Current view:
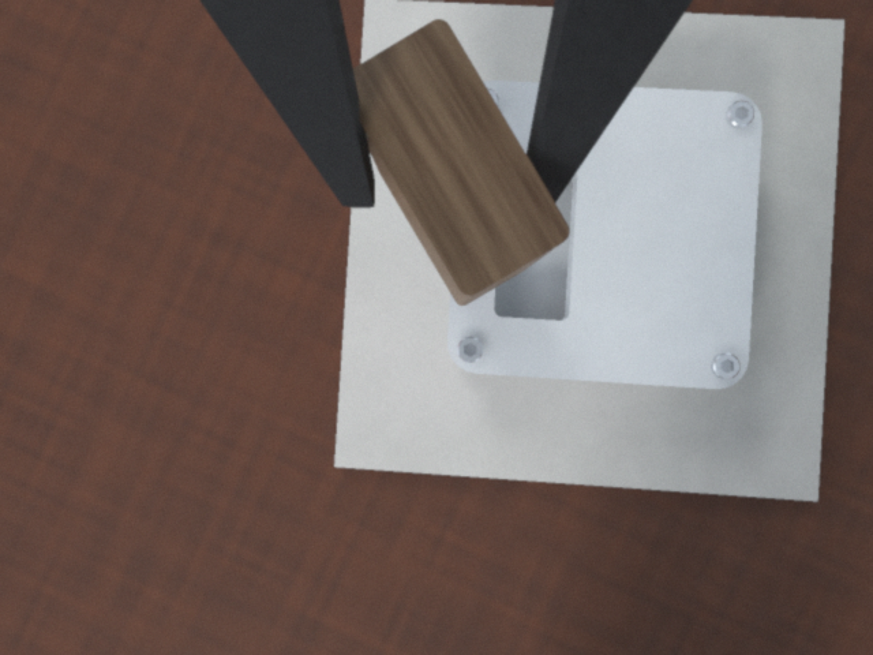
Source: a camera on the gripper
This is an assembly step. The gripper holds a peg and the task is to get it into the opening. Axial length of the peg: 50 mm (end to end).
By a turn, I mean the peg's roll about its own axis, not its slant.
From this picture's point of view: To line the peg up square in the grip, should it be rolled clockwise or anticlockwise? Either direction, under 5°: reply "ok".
Clockwise
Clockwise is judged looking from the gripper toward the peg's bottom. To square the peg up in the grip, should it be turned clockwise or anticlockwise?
Clockwise
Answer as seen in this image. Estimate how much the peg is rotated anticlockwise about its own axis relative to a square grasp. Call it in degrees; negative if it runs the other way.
30
